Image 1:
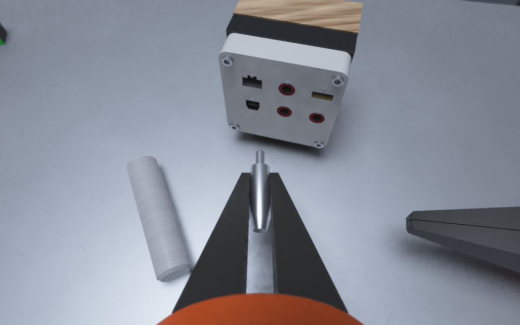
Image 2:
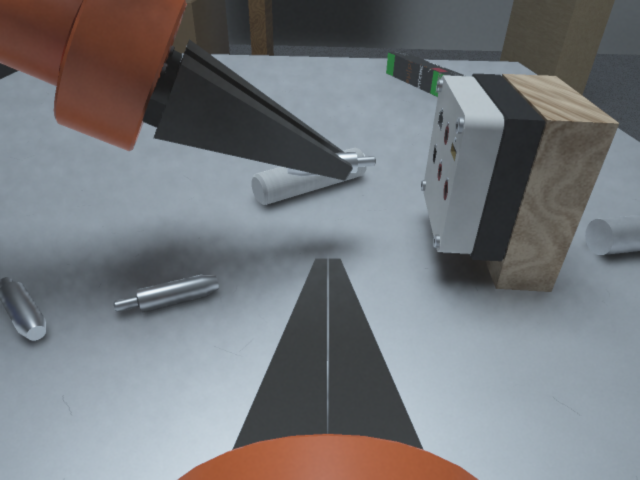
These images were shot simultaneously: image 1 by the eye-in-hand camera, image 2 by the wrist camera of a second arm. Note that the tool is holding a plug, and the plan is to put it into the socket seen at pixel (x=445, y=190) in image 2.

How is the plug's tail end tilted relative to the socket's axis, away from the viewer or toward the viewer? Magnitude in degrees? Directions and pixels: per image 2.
13° toward

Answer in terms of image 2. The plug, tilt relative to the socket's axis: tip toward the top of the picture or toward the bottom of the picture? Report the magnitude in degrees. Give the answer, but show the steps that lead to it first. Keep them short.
Tip at x=375, y=160
10 mm back along its center line: x=357, y=162
If it were straight, that would be at x=356, y=159
The difference has a component of 2.2 px toward the bottom of the picture
At about 1.87 px/mm, that's 2.2 / 1.87 = 1.2 mm
Its tail end leans asin(1.2 / 10) = 7° that way, so its tip points toward the top of the picture
So: 7° up

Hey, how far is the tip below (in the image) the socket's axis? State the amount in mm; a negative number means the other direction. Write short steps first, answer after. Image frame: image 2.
Tip at x=375, y=160, socket at x=445, y=190
Gap along the axis ≈ 34.1 mm
Pushed straight in, it lands at x=438, y=164
Its miss has a component of 25.5 px toward the top of the picture
Scale that way ≈ 1.96 px/mm
Offset = 25.5 / 1.96 = 13.0 mm
So: -13.0

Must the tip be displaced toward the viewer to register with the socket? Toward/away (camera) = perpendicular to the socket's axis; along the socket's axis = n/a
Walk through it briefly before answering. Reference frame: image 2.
Image 2: tip at x=375, y=160, socket at x=445, y=190
Image 1: tip at x=259, y=151, socket at x=316, y=118
Let g be the gap along the axis, d the offset away from image 2's camera, and s the offset downward in image 2
s ≈ -13.0 mm
In image 2 it looks 38.6 mm out along the axis: 0.98 g + 0.21 d + 0.01 s = 38.6
In image 1 it looks -28.7 mm across the axis (right is positive): -0.91 d + 0.4 s = -28.7
Solving: g = 34.0 mm, d = 25.8 mm
So: Yes
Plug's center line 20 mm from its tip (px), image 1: x=259, y=182
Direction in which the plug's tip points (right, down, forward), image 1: [0.00, -0.87, 0.50]
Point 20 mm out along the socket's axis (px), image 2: x=404, y=187
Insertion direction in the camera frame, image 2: [1.00, 0.06, -0.04]
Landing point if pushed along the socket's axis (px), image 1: x=273, y=108
